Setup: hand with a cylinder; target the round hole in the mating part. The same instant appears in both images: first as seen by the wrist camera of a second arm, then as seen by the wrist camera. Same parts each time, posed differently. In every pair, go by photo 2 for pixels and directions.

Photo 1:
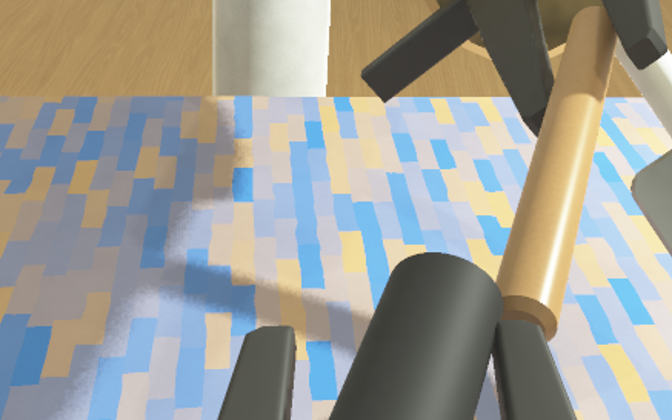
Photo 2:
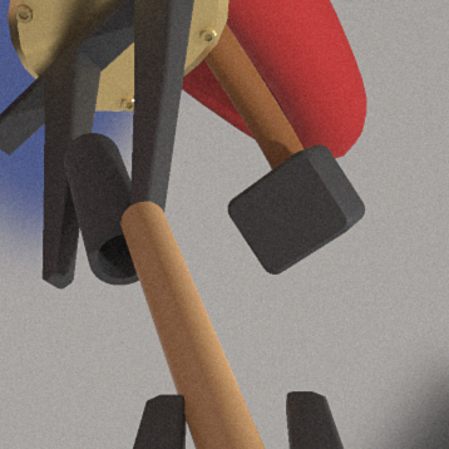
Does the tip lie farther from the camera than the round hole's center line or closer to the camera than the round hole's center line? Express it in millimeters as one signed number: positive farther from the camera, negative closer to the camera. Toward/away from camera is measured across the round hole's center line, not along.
-7.6
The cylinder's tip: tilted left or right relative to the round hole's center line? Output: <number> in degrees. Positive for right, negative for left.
0
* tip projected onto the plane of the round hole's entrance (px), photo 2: [141, 217]

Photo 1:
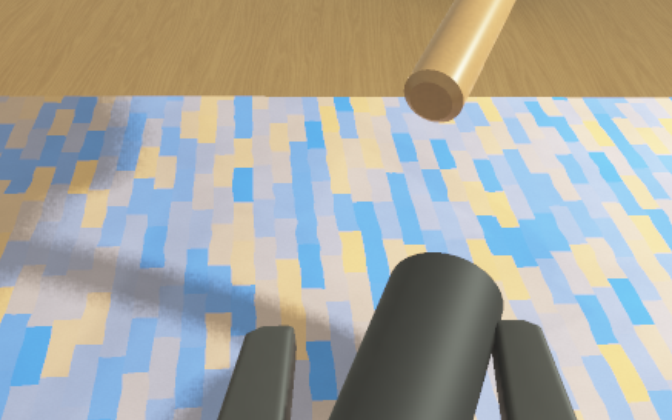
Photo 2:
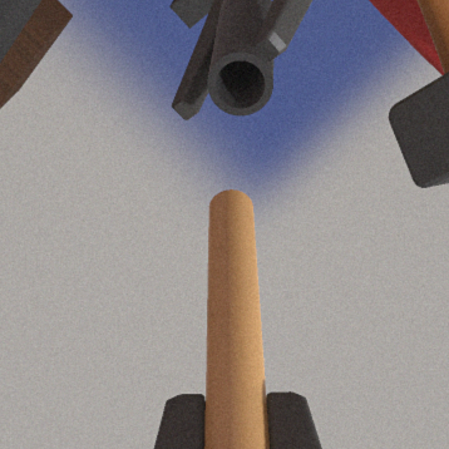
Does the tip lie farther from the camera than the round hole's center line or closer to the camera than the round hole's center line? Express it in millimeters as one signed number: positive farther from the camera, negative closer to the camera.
12.7
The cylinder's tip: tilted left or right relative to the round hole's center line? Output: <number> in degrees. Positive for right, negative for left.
-4
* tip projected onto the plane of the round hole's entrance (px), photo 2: [237, 139]

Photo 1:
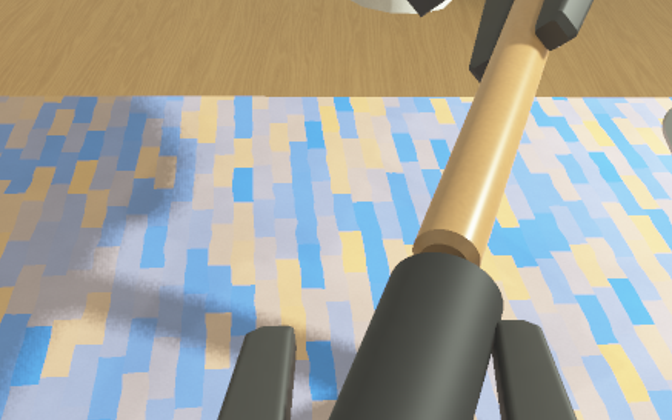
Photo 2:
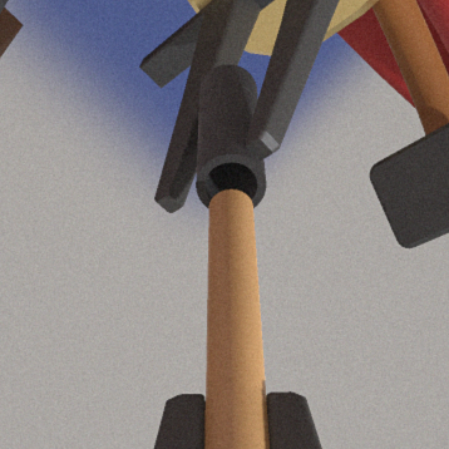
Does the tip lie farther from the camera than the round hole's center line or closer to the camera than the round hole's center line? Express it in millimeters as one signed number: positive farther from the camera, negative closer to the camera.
1.8
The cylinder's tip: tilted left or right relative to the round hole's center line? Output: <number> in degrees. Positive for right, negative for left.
0
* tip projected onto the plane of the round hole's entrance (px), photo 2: [230, 193]

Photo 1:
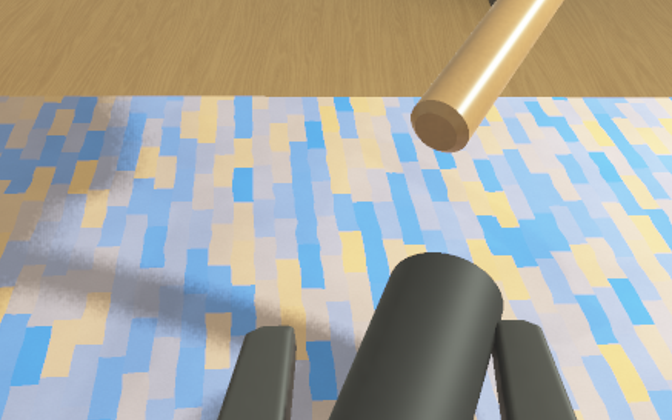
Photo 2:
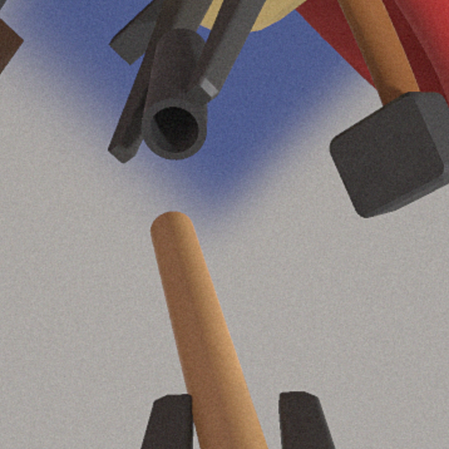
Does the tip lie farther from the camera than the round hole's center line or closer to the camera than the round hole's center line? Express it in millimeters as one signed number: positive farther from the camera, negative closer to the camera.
10.3
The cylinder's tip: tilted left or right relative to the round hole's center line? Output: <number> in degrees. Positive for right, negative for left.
-10
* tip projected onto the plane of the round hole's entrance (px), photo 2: [176, 173]
